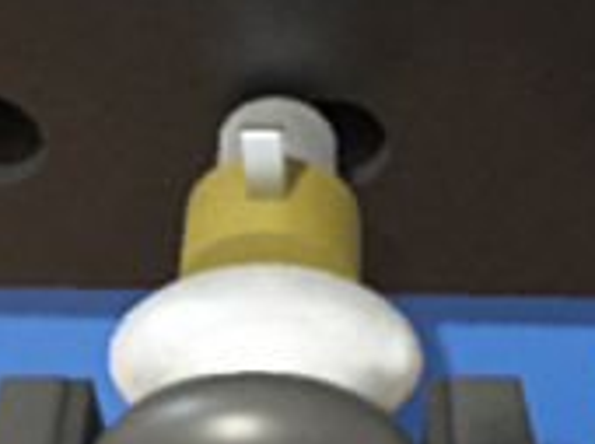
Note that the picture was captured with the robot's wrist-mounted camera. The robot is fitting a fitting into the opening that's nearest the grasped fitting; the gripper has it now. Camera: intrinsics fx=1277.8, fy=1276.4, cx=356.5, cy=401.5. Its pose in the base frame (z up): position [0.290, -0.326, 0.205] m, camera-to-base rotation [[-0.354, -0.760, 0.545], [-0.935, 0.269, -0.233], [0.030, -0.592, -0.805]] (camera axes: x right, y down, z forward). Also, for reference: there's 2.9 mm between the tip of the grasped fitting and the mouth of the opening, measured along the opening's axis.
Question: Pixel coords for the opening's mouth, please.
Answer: (330, 146)
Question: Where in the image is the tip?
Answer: (278, 140)
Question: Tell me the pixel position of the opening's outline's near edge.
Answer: (332, 100)
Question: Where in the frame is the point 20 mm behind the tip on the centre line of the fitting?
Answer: (271, 262)
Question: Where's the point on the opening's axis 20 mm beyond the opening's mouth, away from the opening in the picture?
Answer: (328, 265)
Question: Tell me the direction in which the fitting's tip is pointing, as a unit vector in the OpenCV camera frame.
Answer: [0.00, -0.80, 0.60]
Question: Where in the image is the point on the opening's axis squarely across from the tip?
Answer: (329, 162)
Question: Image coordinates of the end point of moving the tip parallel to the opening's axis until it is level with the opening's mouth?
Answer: (278, 124)
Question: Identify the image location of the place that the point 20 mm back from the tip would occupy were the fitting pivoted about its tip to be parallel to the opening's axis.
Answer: (272, 263)
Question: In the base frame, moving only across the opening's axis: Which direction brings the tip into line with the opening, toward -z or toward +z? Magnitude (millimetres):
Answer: 3 mm -z
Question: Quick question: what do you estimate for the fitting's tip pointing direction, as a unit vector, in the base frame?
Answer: [0.93, -0.35, -0.01]
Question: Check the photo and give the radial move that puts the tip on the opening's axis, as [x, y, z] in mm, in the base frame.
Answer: [-2.2, -5.9, -3.3]
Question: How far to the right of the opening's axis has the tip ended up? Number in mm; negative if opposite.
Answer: -6
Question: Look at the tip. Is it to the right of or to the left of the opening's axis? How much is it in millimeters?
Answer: 6 mm left
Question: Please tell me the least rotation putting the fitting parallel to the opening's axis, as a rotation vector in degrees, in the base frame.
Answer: [0, 0, 0]
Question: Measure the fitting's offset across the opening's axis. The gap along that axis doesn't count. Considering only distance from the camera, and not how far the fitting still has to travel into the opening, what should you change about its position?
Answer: Move it farther from the camera
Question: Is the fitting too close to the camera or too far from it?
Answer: Too close
